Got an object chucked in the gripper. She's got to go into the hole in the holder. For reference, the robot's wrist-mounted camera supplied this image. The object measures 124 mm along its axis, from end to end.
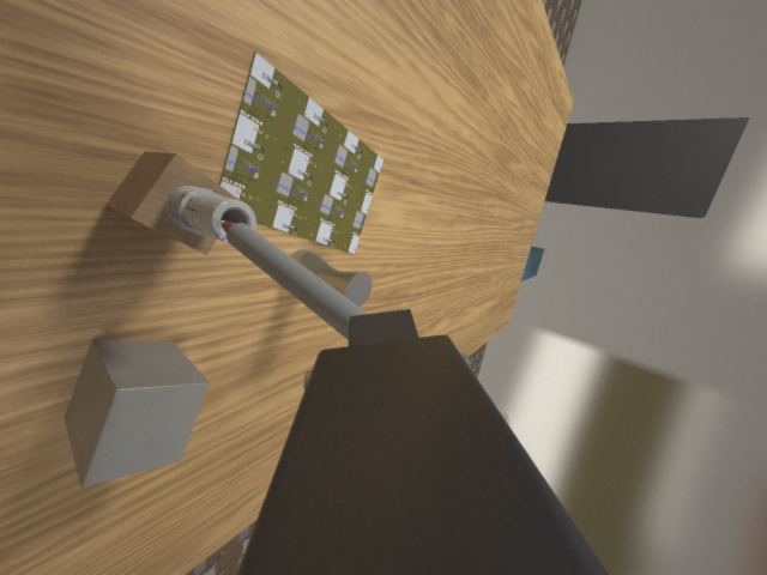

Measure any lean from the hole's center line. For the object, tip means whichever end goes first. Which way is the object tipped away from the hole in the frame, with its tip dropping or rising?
rising
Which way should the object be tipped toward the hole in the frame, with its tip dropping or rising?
dropping
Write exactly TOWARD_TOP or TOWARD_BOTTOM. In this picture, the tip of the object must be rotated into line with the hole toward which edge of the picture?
TOWARD_BOTTOM
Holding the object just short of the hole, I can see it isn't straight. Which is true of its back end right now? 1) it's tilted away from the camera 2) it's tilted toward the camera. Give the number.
1
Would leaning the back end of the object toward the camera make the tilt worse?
No
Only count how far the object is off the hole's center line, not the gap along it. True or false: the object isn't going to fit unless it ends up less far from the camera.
False
